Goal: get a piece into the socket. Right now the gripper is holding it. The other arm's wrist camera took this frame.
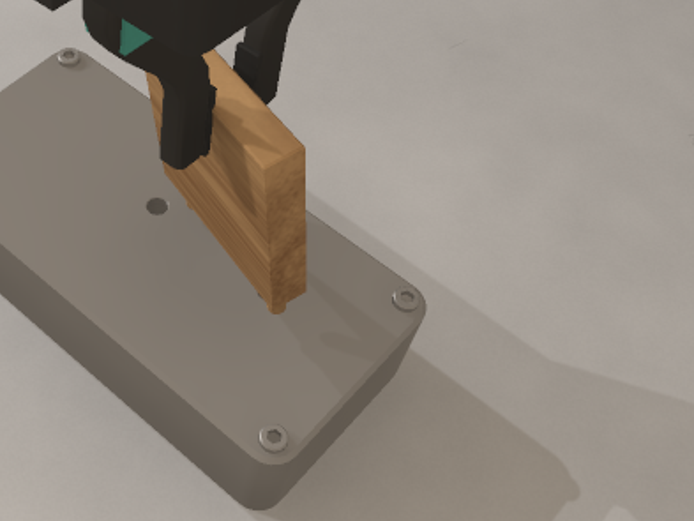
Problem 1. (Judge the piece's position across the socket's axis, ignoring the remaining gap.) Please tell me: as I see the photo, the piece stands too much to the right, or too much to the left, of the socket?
Too much to the right

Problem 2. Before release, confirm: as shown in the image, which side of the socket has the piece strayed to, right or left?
Right

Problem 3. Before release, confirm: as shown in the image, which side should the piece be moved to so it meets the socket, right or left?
Left

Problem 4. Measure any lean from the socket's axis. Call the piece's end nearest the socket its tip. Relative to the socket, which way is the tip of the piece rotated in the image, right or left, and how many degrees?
Right, 9 degrees

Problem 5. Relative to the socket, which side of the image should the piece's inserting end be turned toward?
Left

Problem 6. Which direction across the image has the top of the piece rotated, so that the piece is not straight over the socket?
Left

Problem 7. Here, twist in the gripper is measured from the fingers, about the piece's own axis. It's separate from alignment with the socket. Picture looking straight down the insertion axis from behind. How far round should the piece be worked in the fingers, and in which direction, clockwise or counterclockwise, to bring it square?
18° counterclockwise

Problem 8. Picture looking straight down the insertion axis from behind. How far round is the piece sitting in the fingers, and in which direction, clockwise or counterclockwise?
18° clockwise

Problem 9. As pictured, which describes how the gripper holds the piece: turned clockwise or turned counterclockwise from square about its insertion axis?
It's held turned clockwise from square.

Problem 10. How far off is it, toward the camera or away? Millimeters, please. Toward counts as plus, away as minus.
+4 mm

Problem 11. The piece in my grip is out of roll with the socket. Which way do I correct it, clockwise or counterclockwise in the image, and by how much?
Counterclockwise, by 17°.

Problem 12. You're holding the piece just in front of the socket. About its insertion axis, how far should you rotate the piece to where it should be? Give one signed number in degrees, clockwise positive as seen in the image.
-17°
